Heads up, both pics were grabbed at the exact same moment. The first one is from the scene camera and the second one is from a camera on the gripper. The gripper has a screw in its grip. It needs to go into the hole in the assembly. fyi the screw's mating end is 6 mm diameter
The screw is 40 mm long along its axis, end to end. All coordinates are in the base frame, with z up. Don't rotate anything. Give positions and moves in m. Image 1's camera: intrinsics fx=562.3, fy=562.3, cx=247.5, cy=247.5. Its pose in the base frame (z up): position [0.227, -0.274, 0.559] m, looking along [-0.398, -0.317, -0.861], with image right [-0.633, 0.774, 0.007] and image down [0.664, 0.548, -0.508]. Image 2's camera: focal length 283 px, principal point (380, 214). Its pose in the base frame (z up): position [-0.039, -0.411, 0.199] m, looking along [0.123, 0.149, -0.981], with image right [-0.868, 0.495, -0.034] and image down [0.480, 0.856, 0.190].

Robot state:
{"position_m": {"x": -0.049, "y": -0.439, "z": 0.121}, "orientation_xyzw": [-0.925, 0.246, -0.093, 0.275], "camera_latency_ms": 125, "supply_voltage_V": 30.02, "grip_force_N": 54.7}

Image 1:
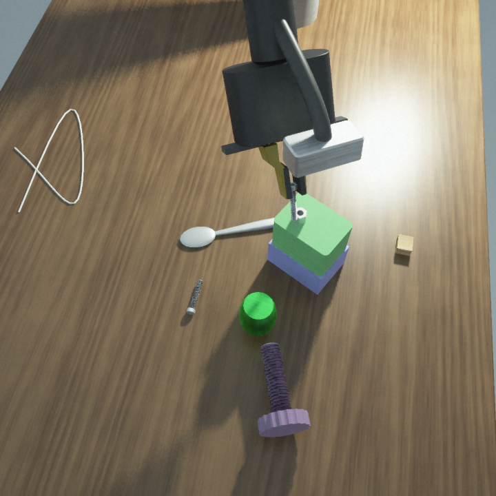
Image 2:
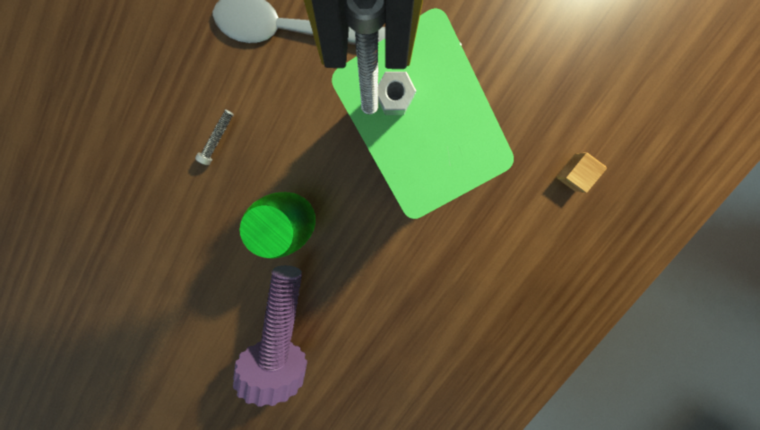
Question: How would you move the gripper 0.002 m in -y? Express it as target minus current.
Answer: {"x": 0.000, "y": -0.002, "z": 0.000}
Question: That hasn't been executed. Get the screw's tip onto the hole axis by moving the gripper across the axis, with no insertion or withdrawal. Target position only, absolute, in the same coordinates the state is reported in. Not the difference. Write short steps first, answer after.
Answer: Now at {"x": -0.049, "y": -0.439, "z": 0.121}
Move by {"x": -0.011, "y": 0.000, "z": 0.000}
x: -0.049 - 0.011 = -0.060
y: -0.439 + 0.000 = -0.439
z: 0.121 + 0.000 = 0.121
Answer: {"x": -0.060, "y": -0.439, "z": 0.121}
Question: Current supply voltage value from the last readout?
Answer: 30.02 V
